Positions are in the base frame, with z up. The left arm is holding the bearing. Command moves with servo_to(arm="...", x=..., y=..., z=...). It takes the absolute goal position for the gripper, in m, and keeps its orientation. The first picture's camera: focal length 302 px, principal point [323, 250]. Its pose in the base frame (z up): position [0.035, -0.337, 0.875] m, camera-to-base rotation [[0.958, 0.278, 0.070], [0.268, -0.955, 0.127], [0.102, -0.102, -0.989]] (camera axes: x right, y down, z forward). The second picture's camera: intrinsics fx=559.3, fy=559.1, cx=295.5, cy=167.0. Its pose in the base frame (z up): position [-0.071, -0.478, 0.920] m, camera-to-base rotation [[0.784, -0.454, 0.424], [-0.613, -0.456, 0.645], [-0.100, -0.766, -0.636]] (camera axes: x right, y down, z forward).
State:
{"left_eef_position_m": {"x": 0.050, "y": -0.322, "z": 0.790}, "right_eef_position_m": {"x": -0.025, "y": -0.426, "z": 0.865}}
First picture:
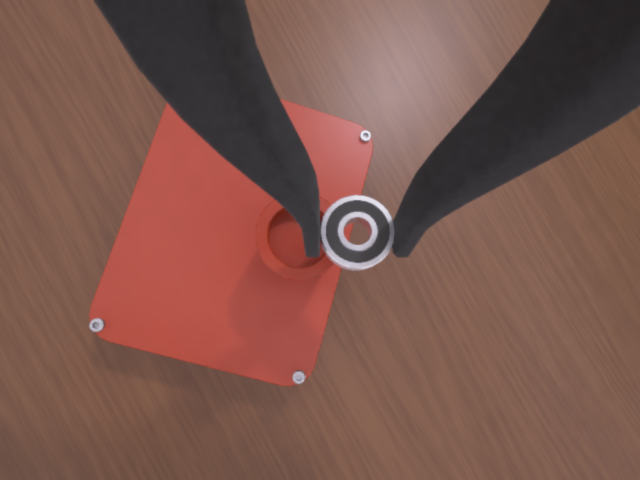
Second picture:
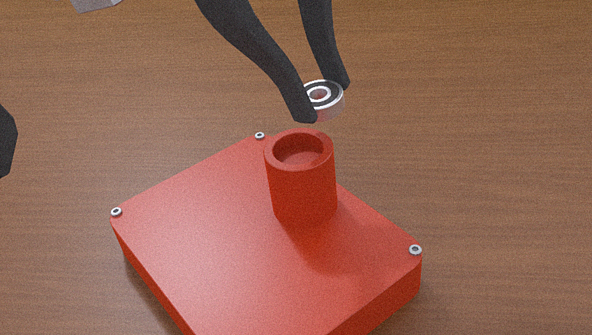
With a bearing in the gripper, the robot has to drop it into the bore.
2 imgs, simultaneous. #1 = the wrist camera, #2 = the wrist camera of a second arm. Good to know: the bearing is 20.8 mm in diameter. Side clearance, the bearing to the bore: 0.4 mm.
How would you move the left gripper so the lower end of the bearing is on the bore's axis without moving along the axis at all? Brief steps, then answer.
Now at {"x": 0.050, "y": -0.322, "z": 0.790}
Move by {"x": -0.016, "y": -0.003, "z": 0.000}
x: 0.050 - 0.016 = 0.034
y: -0.322 - 0.003 = -0.325
z: 0.790 + 0.000 = 0.790
So: servo_to(arm="left", x=0.034, y=-0.325, z=0.790)

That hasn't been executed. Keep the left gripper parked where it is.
servo_to(arm="left", x=0.050, y=-0.322, z=0.790)
